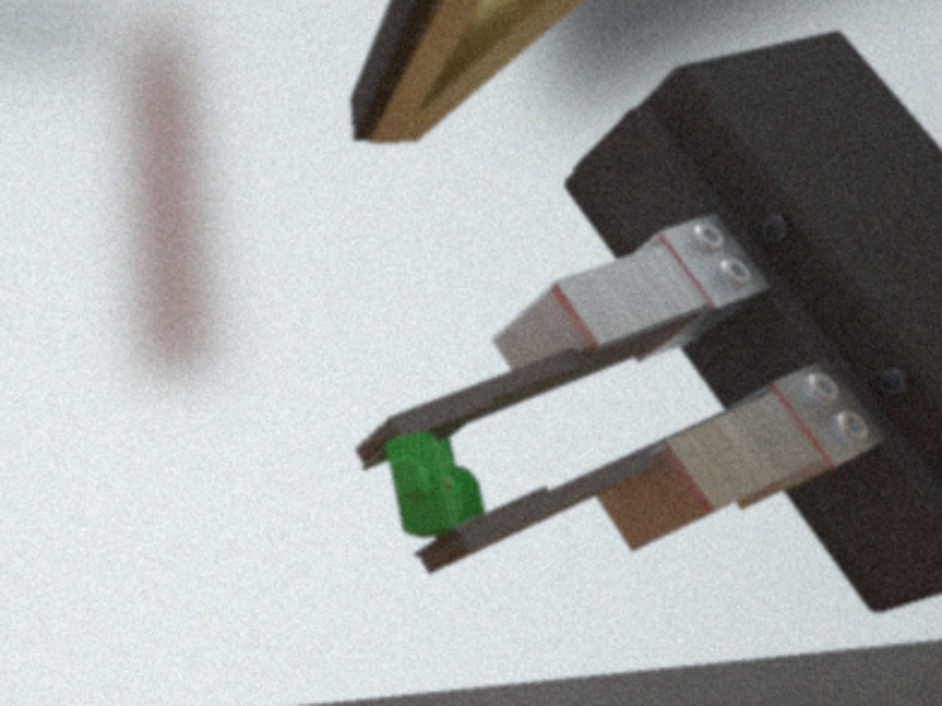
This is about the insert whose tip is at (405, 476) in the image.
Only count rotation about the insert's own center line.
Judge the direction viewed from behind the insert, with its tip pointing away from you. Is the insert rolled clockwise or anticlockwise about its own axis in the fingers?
anticlockwise
